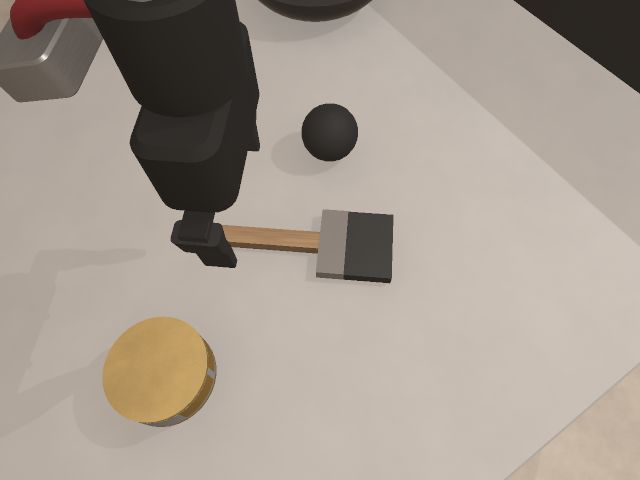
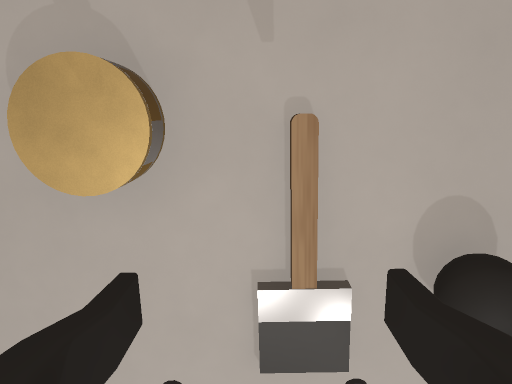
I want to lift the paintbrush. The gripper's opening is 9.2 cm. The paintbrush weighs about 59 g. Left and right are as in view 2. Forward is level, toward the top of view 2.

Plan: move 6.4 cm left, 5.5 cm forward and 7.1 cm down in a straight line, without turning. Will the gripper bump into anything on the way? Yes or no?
No
